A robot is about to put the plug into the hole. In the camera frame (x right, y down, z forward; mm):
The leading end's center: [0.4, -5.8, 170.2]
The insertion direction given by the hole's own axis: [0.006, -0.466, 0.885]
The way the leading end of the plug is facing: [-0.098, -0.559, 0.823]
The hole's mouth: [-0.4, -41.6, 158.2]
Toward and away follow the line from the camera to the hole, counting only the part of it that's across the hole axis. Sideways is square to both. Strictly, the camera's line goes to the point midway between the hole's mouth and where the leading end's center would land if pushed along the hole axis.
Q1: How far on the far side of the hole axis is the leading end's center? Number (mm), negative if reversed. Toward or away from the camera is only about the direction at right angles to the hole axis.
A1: +37
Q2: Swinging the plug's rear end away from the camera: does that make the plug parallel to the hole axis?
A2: no
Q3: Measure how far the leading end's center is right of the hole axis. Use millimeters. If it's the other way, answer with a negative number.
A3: +2
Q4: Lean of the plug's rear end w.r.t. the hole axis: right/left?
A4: right
